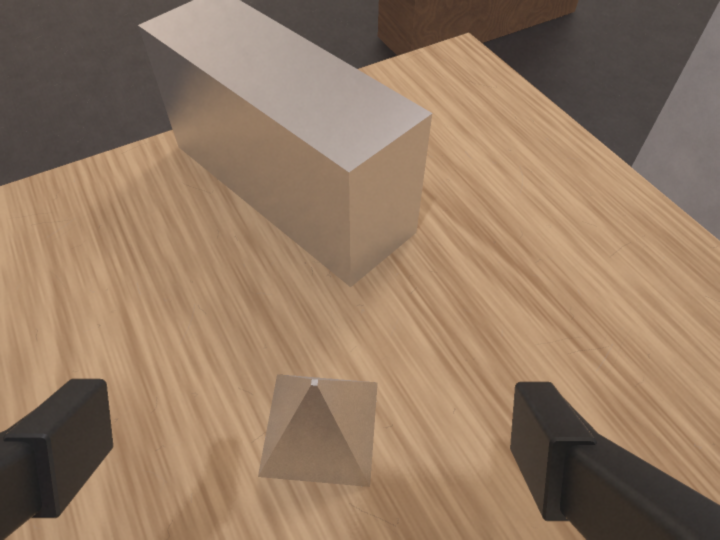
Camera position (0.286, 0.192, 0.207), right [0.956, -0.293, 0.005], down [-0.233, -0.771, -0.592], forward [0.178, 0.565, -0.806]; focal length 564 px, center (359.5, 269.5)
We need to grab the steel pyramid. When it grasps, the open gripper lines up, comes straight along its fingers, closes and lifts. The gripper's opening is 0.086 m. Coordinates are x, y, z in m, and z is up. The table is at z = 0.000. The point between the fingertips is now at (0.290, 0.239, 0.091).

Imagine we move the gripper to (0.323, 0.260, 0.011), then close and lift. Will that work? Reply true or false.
false

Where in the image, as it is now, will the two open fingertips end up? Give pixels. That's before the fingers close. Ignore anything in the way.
(281, 421) and (520, 423)

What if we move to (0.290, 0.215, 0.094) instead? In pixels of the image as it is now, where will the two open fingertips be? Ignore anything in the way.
(111, 528) and (573, 531)

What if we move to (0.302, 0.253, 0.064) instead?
(190, 394) and (508, 396)

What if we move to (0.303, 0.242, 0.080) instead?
(183, 407) and (547, 409)
